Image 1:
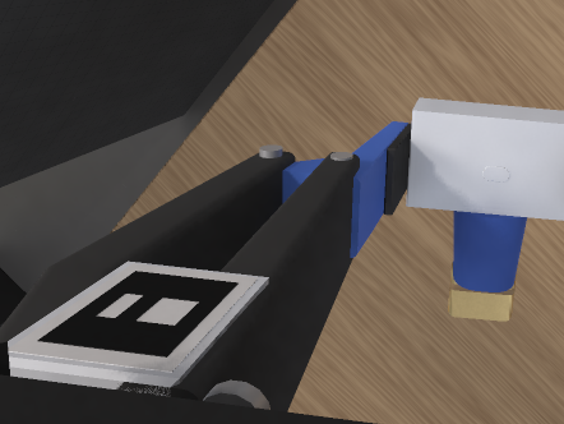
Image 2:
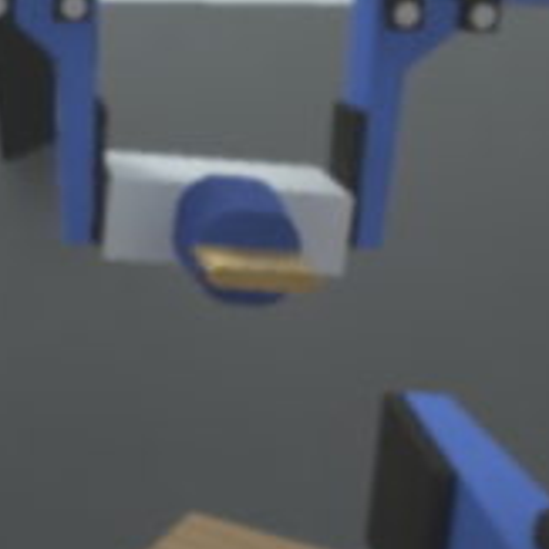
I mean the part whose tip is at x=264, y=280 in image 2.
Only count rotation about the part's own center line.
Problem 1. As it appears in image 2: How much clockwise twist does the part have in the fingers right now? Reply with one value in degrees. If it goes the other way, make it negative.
3

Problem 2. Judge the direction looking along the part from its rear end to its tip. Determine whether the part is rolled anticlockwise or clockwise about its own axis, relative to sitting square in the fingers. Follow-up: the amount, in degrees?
3° anticlockwise

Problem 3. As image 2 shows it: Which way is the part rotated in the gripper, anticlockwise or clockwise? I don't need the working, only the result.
clockwise
